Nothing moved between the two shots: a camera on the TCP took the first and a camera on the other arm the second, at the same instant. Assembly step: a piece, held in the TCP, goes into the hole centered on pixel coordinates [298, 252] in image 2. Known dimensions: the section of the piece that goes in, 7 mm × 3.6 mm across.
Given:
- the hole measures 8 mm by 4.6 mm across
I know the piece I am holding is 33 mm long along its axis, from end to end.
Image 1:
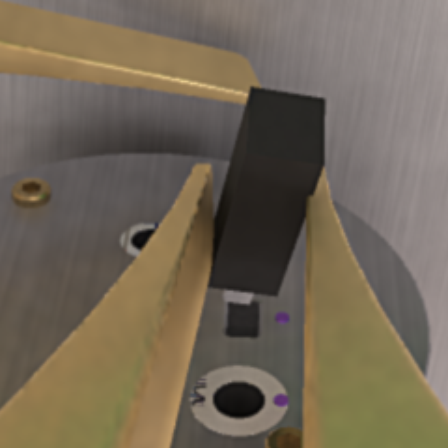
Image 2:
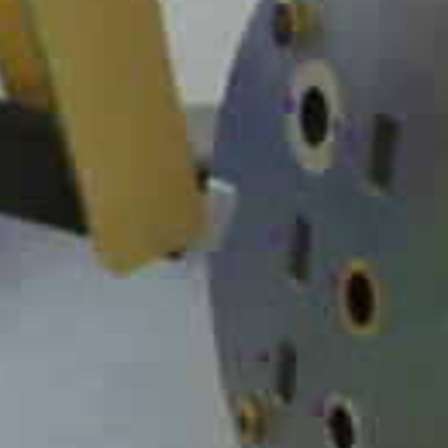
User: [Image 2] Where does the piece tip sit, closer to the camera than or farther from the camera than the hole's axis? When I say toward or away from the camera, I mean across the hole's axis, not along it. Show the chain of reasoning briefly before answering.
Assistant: Image 2: leading end at x=225, y=218, hole at x=298, y=252
Image 1: leading end at x=237, y=281, hole at x=243, y=316
Let g be the gap along the axis, d the offset away from image 2's camera, and s the offset downward in image 2
s ≈ -4.8 mm
In image 2 it looks 8.0 mm out along the axis: 0.89 g + 0.47 d + 0.01 s = 8.0
In image 1 it looks -1.1 mm across the axis (right is positive): 0.92 d - 0.39 s = -1.1
Solving: g = 10.7 mm, d = -3.2 mm
=> closer
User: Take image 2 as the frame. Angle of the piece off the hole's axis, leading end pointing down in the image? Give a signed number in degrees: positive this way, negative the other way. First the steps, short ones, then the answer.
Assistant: Leading end at x=225, y=218
20 mm back along its center line: x=62, y=172
If it were straight, that would be at x=59, y=232
The difference has a component of 59.9 px up in the image
At about 9.24 px/mm, that's 59.9 / 9.24 = 6.5 mm
Its tail end leans asin(6.5 / 20) = 19° that way, so its leading end points down in the image
=> +19
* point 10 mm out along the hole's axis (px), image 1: x=247, y=260
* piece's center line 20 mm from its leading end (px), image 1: x=266, y=191
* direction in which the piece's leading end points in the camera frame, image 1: [-0.24, 0.67, 0.71]
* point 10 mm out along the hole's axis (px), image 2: x=223, y=260
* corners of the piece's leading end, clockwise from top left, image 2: x=231, y=185, x=240, y=194, x=219, y=251, x=210, y=241
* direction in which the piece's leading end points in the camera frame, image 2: [0.92, 0.20, 0.34]
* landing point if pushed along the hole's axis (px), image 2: x=308, y=210
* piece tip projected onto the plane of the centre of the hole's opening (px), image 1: x=233, y=343
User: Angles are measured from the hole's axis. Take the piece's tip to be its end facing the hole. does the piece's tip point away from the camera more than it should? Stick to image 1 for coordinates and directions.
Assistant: yes
